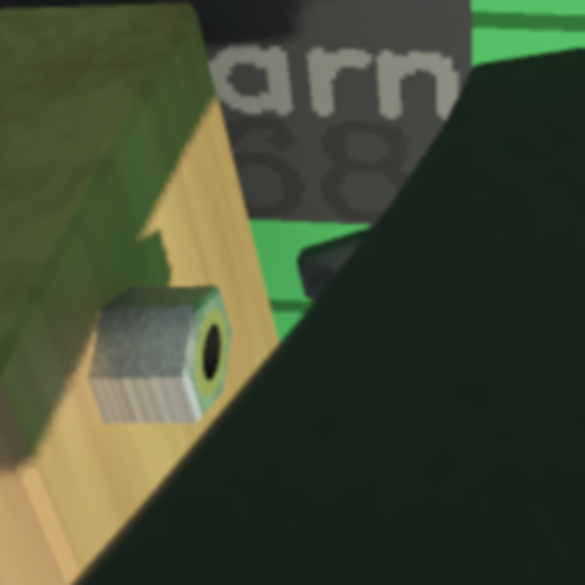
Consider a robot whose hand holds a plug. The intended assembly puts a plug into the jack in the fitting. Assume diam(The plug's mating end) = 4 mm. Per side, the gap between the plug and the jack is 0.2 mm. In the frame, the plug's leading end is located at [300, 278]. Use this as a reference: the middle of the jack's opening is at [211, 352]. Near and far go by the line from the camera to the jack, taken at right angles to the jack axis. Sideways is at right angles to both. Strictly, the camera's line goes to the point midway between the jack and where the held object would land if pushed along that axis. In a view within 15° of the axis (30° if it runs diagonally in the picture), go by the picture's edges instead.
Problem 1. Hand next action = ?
Tilt the plug's back end 17.0° toward the bottom of the picture and 12.6° toward the viewer, pivoting on its tip. Shift the plug 5.3 mm toward the bottom of the picture and 14.4 mm away from the viewer. Then slide it straight in.

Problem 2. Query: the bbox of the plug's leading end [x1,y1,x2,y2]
[295, 258, 305, 297]

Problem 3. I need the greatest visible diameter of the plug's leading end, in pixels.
39 px

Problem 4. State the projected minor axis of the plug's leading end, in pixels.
2 px

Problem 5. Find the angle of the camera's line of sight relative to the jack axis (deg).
70.5°

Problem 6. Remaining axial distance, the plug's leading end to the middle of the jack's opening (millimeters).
11.3 mm

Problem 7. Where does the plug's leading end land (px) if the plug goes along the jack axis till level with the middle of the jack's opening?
[149, 280]

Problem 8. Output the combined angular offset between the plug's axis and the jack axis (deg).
21.1°
